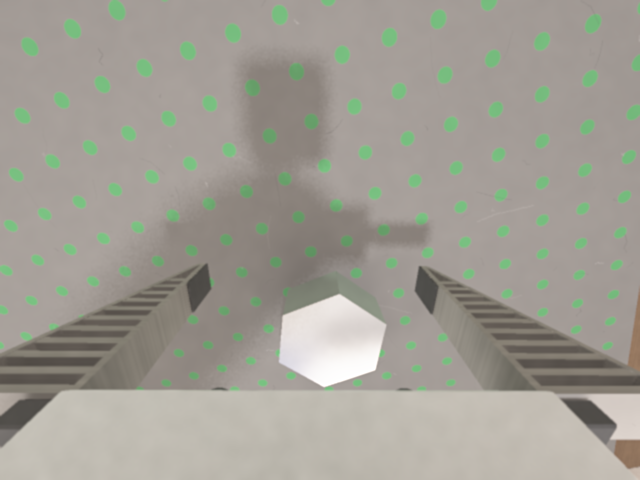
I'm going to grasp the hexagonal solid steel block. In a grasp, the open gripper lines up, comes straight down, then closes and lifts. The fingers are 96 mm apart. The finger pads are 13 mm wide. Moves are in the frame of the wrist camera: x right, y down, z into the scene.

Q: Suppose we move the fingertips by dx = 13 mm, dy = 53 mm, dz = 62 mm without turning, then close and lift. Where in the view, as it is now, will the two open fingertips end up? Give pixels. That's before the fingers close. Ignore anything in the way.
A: [266, 337] and [401, 338]

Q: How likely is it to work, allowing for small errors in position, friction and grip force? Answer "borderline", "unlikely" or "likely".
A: borderline

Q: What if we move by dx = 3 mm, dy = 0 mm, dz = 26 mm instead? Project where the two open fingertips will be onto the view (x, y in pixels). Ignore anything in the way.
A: [236, 269] and [404, 271]
